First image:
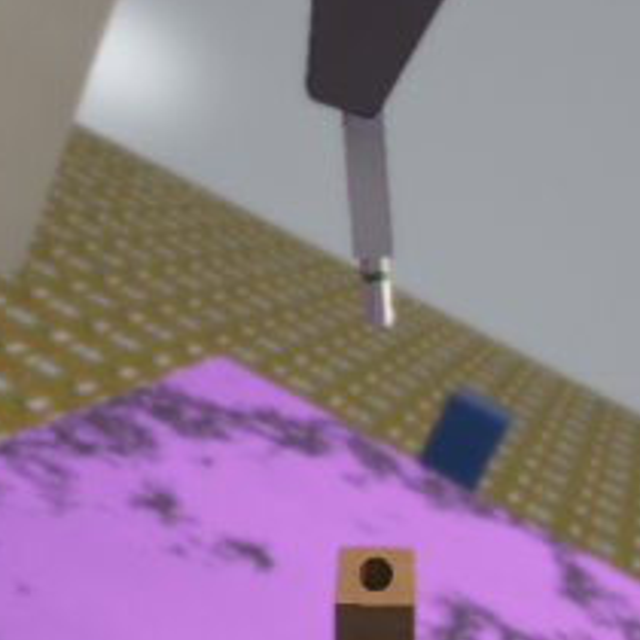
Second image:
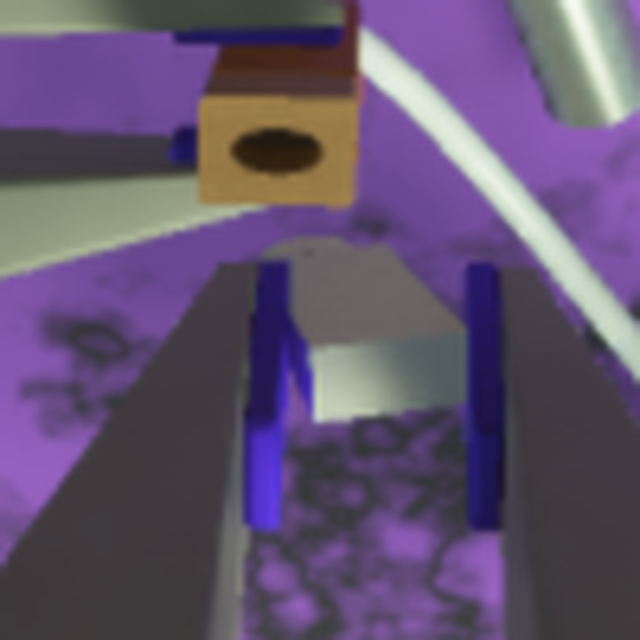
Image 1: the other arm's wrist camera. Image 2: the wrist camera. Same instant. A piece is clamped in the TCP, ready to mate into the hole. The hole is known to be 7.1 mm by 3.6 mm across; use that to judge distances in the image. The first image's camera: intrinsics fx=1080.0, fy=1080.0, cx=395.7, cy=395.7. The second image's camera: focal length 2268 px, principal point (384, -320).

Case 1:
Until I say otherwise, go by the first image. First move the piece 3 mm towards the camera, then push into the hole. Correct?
No. Swing the piece's rear end 5 deg right and 11 deg towards the camera, pivoting on its leading end. Turn it 4 deg clockwise, as seen from its rear end. Then make that move, and slide it straight in.
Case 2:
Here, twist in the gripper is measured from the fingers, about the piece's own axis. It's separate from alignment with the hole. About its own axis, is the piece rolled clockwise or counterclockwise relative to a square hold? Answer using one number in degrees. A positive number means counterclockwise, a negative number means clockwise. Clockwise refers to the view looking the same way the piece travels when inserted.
5
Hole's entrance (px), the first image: (375, 573)
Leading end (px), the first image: (378, 323)
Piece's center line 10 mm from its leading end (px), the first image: (370, 220)
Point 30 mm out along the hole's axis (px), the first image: (380, 293)
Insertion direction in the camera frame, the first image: [-0.02, 0.93, 0.36]
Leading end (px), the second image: (307, 256)
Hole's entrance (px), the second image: (277, 151)
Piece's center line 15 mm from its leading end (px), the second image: (346, 311)
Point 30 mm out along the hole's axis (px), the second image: (253, 278)
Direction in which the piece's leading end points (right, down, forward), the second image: [-0.18, 0.04, 0.98]
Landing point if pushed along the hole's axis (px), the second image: (319, 149)
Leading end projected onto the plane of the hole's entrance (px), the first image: (374, 558)
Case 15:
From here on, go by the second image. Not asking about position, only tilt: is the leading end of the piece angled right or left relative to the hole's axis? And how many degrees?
10 deg left
